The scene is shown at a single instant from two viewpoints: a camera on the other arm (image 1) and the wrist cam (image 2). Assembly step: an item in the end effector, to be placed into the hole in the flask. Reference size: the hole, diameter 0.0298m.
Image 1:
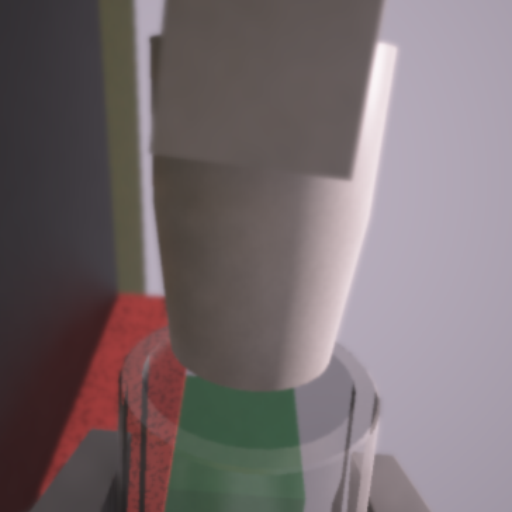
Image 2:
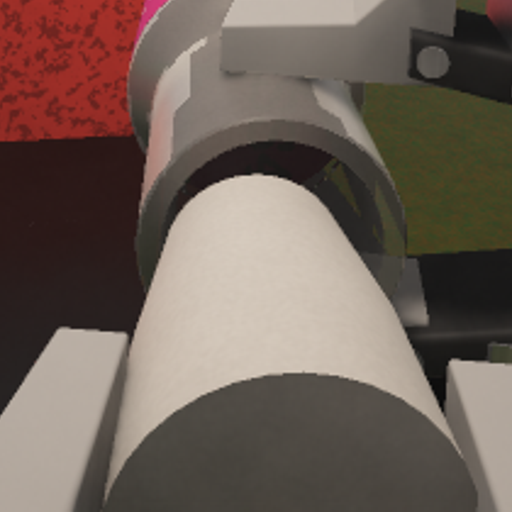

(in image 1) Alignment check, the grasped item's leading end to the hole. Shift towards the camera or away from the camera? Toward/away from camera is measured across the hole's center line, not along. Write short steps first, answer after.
Image 1: leading end at (249, 341), hole at (247, 372)
Image 2: leading end at (253, 259), hole at (272, 247)
Let g be the gap along the axis, d the offset away from image 1's camera, and s the offset to the right in image 1
s ≈ -0.1 mm
In image 1 it looks 4.2 mm out along the axis: 0.84 g + 0.54 d = 4.2
In image 2 it looks -2.6 mm across the axis (right is positive): -0.97 d + 0.25 s = -2.6
Solving: g = 3.3 mm, d = 2.7 mm
Answer: towards

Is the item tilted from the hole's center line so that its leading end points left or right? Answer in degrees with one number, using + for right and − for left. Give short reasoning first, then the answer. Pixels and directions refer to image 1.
Leading end at (249, 341)
20 mm back along its center line: (258, 210)
If it were straight, that would be at (259, 210)
The difference has a component of 0.4 px left
At about 7.27 px/mm, that's 0.4 / 7.27 = 0.1 mm
Its tail end leans asin(0.1 / 20) = 0° that way
Answer: 0

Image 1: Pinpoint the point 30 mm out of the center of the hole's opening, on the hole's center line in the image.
(262, 165)

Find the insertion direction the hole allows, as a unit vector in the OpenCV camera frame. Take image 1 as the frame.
[-0.05, 0.98, 0.20]

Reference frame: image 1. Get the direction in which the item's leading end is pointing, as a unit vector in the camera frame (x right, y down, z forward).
[-0.05, 0.98, 0.21]

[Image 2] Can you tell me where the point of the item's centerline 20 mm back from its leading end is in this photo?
(267, 363)

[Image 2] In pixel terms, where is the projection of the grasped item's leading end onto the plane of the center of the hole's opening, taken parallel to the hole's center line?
(252, 246)

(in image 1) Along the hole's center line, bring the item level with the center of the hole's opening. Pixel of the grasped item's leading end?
(248, 361)
